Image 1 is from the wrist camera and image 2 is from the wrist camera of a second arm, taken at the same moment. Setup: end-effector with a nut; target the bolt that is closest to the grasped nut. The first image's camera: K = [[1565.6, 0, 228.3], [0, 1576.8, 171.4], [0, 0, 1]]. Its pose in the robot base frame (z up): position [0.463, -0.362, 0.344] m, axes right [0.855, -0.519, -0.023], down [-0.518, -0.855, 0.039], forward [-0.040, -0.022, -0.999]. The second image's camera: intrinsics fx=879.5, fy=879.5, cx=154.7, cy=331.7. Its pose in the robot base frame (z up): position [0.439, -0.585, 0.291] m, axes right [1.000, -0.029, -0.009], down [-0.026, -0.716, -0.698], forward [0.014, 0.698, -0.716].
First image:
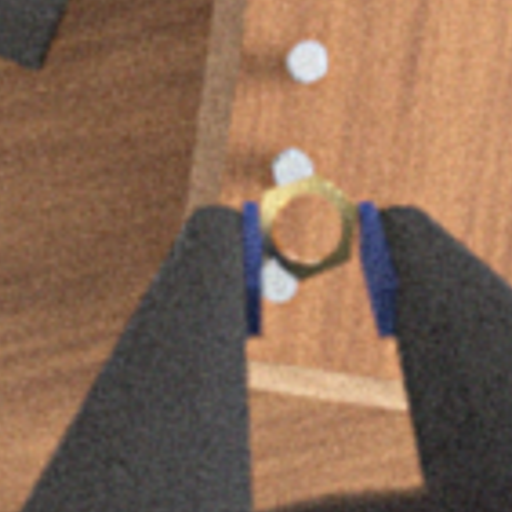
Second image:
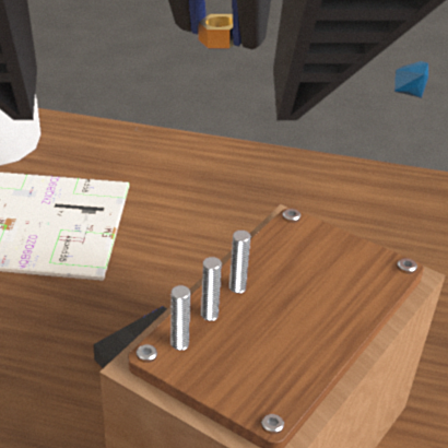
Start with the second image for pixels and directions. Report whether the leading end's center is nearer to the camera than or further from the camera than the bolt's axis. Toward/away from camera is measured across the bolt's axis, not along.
Nearer
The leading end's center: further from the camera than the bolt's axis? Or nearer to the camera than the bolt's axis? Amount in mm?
Nearer, 2.4 mm
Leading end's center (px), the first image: [309, 226]
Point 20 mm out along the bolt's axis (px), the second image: [214, 213]
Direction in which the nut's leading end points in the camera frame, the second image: [0.06, 0.75, 0.66]
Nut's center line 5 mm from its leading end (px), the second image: [219, 22]
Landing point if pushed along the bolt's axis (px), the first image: [294, 188]
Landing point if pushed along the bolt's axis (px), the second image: [209, 267]
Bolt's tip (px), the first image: [293, 172]
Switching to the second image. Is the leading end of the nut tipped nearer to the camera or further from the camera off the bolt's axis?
Nearer
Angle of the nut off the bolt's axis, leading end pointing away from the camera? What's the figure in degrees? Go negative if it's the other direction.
-4
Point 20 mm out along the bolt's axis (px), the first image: [295, 177]
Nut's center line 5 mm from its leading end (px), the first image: [306, 227]
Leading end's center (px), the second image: [220, 41]
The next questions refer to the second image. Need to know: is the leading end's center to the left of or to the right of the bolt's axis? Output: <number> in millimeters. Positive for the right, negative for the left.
-0.8
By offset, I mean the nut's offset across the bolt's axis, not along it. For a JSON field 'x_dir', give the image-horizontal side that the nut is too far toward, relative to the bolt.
left
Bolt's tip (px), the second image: [212, 262]
